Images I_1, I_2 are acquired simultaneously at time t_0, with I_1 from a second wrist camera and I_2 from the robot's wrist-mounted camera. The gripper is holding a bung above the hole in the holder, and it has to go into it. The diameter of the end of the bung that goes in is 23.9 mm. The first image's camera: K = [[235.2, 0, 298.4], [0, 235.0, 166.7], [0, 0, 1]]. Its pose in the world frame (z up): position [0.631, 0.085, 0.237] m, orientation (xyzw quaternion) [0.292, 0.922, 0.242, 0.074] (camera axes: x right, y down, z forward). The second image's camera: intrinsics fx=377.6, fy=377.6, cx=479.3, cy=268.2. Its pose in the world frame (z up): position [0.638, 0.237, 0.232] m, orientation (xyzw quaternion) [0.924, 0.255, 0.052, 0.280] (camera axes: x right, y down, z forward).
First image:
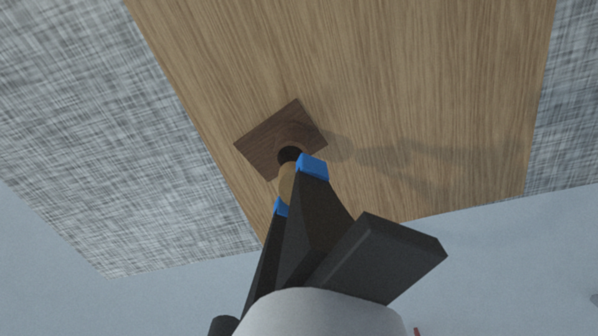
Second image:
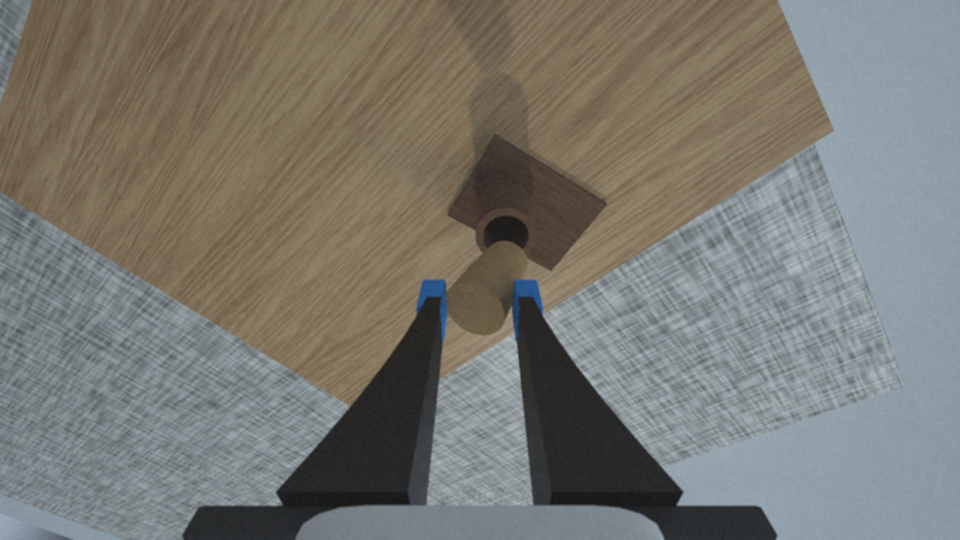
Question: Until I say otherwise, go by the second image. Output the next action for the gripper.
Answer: Tilt the bung's back end 20° to the right, pivoting on its tip. Shift the bung 1 mm further from the camera. Then push it straight in.
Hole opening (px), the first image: (290,158)
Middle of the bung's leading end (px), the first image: (291,174)
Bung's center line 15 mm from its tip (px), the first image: (293,178)
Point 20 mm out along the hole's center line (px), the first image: (290,169)
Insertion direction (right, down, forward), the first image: [-0.01, -0.49, 0.87]
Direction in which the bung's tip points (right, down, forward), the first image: [-0.14, -0.19, 0.97]
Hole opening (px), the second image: (505,236)
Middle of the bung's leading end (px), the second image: (506,260)
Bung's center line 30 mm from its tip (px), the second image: (483,296)
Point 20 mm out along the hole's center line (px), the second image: (506,256)
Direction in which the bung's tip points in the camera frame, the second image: [0.38, -0.51, 0.77]
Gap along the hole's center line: 26 mm
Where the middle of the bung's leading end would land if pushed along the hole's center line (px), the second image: (506,234)
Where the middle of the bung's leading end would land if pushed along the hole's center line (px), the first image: (292,158)
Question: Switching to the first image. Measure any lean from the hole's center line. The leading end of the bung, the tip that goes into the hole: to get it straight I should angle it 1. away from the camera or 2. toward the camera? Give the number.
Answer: 2
